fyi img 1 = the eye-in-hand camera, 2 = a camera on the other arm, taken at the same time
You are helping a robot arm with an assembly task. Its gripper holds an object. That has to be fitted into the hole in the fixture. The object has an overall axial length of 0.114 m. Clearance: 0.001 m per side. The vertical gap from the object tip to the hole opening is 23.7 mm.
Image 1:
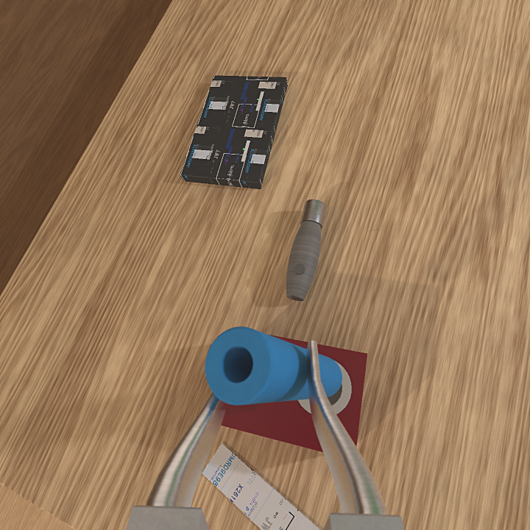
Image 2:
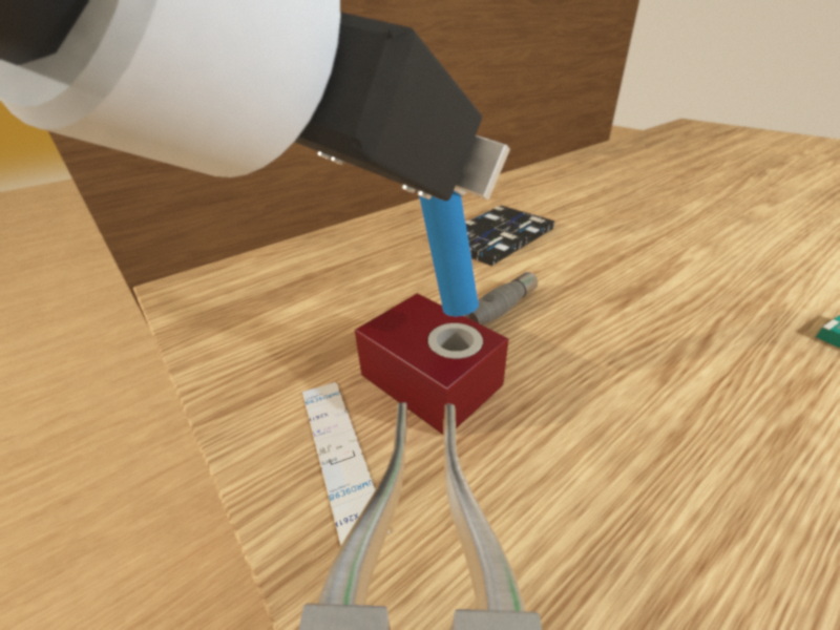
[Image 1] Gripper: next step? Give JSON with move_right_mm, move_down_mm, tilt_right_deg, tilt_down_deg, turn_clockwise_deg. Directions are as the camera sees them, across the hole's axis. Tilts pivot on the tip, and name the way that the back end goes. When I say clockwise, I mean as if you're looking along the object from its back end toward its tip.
{"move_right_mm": -0.8, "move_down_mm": 5.2, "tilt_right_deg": 12, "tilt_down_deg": 0, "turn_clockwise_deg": 0}
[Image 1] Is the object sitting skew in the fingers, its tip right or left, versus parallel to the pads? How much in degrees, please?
right, 21°
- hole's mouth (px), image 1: (322, 386)
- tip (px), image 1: (322, 376)
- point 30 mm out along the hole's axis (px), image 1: (321, 385)
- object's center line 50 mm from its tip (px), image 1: (297, 373)
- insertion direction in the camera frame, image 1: [0.18, 0.34, 0.93]
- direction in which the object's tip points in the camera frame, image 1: [0.37, 0.31, 0.87]
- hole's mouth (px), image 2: (455, 339)
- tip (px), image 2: (460, 306)
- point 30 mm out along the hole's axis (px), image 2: (456, 302)
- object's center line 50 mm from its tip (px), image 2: (447, 234)
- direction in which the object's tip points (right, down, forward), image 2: [0.21, 0.85, 0.48]
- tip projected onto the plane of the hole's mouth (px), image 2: (459, 335)
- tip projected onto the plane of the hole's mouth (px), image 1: (323, 378)
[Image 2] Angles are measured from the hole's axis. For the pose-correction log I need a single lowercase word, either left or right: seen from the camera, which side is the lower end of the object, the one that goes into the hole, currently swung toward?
right
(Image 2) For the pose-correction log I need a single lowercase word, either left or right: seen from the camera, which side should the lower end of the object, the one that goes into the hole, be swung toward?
left
